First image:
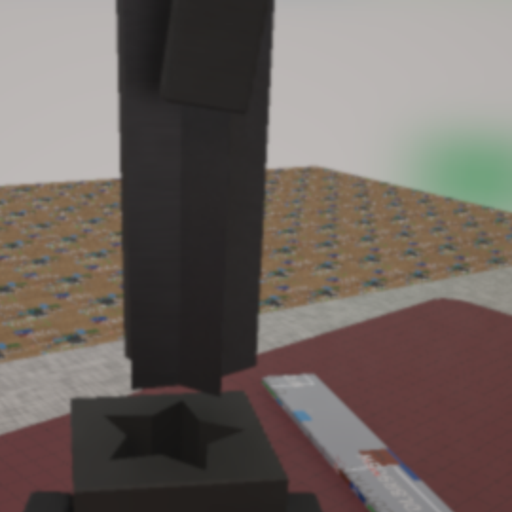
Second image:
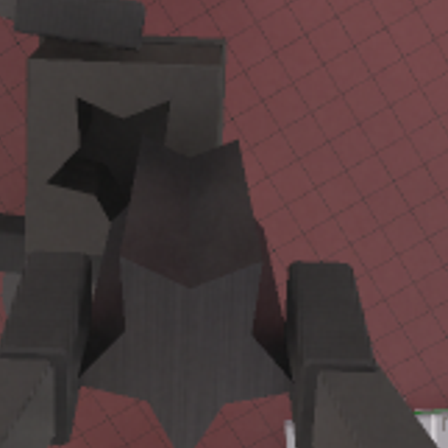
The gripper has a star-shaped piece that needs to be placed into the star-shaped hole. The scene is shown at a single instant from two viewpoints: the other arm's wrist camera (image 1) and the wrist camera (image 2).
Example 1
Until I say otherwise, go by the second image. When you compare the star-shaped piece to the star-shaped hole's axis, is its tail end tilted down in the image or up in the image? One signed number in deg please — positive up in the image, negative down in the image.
1
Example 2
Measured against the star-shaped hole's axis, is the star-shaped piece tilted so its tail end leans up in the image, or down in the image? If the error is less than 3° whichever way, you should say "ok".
ok
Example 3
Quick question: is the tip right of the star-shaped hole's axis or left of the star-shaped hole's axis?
Right
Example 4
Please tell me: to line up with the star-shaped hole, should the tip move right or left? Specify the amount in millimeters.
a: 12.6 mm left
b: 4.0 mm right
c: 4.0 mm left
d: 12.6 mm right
a
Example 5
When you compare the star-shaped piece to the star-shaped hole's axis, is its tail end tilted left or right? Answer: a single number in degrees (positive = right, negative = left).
1
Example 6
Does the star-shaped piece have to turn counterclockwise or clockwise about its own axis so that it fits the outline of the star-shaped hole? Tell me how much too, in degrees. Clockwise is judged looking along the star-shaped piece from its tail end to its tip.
0°
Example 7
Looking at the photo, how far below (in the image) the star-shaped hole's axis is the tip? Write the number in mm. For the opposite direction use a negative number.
5.5
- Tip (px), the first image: (186, 369)
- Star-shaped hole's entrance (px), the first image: (169, 433)
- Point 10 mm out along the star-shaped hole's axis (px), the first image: (170, 386)
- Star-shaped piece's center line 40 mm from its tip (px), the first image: (188, 169)
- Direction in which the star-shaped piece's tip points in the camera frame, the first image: [0.00, 0.91, 0.41]
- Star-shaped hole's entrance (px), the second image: (121, 162)
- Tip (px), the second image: (188, 201)
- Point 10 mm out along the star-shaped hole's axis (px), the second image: (117, 175)
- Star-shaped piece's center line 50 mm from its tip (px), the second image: (187, 296)
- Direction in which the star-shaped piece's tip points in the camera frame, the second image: [-0.01, -0.17, 0.98]
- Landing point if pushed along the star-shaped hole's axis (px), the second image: (188, 190)
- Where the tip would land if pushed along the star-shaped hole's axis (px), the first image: (185, 403)
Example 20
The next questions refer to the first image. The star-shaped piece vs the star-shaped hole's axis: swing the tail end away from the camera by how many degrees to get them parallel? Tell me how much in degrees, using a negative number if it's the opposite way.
-1
